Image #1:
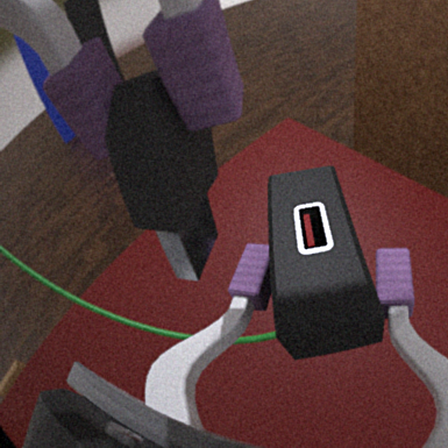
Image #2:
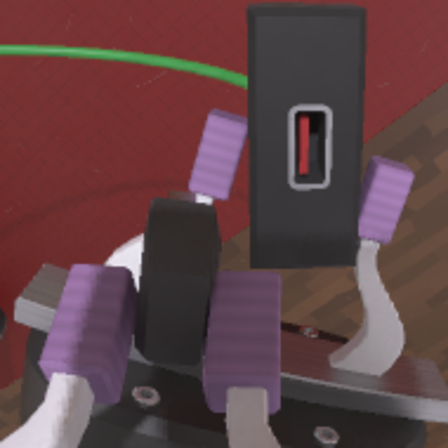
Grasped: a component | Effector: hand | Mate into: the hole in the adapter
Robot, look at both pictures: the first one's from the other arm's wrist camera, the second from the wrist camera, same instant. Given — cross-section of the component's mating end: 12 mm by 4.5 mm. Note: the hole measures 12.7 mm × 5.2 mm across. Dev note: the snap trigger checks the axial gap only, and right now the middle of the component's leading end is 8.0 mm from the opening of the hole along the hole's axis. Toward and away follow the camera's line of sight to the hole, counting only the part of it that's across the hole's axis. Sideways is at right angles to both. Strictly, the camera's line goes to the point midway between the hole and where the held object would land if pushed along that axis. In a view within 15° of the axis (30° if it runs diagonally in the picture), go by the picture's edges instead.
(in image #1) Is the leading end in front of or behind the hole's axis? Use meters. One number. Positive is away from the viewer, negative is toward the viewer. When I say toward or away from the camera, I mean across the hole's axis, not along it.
-0.0036
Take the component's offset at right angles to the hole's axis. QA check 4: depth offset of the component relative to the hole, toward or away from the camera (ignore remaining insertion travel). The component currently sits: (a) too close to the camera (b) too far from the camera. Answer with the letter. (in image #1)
a
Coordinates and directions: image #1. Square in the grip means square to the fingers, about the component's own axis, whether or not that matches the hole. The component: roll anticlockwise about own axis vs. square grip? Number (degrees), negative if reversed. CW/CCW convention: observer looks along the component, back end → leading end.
-9
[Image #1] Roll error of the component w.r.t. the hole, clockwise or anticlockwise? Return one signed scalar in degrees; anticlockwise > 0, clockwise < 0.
-10
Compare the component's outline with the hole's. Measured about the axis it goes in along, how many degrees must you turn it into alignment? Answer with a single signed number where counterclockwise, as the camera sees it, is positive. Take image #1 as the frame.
+10 degrees
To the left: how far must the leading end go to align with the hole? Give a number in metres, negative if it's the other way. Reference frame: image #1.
-0.0236
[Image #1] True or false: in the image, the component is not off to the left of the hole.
False
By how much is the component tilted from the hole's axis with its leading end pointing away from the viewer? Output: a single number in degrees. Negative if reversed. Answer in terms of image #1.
-4
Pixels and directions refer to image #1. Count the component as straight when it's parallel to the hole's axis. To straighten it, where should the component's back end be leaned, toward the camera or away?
It should be leaned toward the camera.
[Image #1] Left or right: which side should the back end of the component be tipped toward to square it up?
Left
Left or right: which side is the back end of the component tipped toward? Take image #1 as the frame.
Right
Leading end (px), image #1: x=198, y=255
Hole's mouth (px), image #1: x=312, y=226
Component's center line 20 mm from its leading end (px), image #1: x=167, y=152
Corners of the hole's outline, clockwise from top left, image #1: x=297, y=208, x=319, y=205, x=328, y=246, x=303, y=250
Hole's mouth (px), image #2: x=310, y=148
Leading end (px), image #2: x=177, y=227
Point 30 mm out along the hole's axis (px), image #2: x=334, y=225
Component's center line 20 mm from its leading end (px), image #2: x=176, y=278
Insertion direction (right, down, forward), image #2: [-0.04, -0.25, 0.97]
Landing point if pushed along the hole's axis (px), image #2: x=183, y=206
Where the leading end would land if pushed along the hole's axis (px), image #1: x=215, y=279
